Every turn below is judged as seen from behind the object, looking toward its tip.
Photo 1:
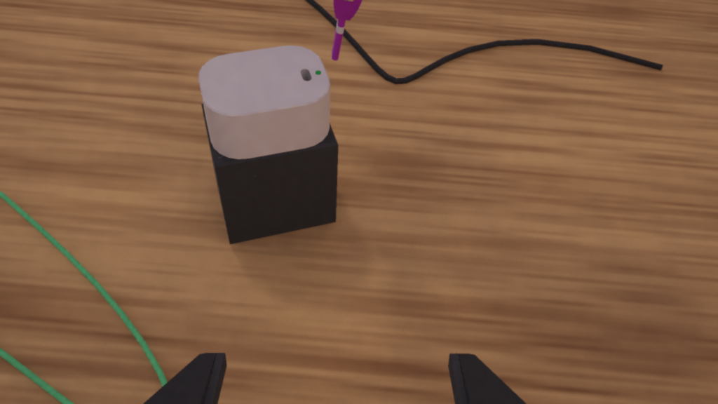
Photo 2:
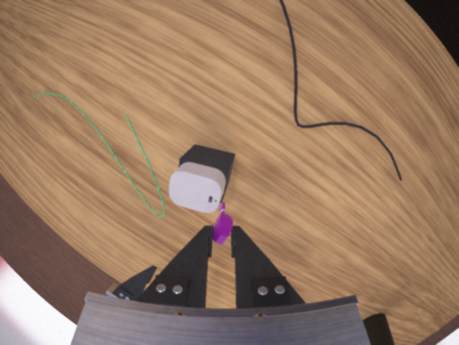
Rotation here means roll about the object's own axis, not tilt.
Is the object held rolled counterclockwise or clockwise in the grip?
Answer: Clockwise
